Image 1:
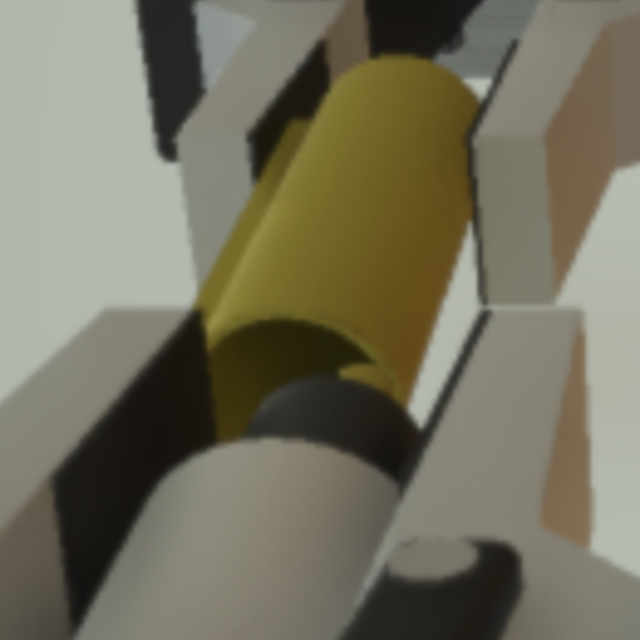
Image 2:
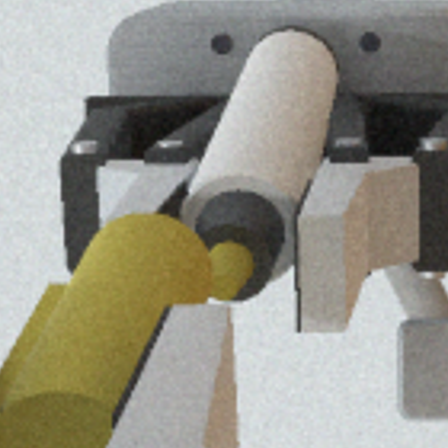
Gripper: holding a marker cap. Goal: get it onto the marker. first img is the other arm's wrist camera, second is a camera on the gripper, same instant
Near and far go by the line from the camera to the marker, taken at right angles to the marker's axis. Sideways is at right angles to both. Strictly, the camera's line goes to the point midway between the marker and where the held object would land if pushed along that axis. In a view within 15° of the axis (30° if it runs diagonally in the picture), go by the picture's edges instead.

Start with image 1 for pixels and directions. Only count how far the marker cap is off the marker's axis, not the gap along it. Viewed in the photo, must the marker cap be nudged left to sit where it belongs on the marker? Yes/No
No
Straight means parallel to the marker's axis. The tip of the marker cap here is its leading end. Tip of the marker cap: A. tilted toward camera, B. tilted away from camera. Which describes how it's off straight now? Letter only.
B
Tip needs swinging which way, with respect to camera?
Toward the camera.
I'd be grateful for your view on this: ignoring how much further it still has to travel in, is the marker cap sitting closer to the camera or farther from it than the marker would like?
farther
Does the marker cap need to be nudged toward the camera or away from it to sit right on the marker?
Toward it
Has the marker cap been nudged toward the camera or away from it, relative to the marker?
Away from it
